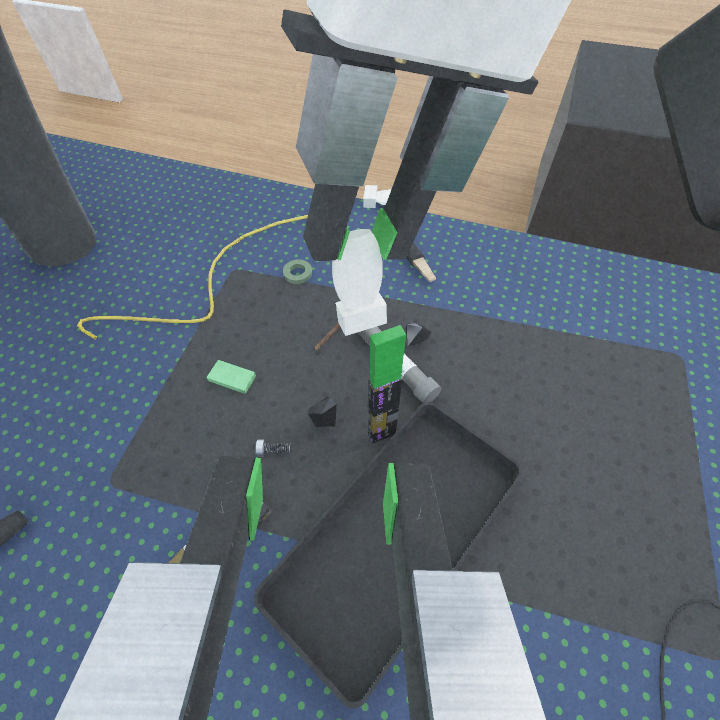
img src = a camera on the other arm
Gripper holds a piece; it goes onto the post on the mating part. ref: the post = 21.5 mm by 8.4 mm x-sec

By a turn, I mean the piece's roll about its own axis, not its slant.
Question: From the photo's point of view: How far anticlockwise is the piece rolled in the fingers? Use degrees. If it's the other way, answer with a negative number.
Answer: -3
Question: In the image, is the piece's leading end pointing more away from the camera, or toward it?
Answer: away
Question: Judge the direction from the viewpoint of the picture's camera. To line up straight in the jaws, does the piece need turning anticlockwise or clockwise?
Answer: anticlockwise
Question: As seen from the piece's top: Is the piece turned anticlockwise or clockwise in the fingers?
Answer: clockwise
